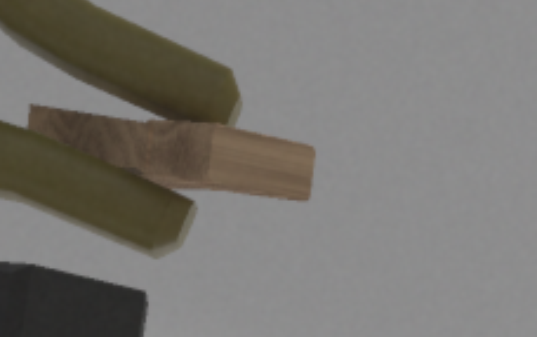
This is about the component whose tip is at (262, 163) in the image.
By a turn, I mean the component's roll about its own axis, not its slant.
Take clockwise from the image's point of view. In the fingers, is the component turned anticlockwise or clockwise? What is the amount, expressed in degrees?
16° anticlockwise
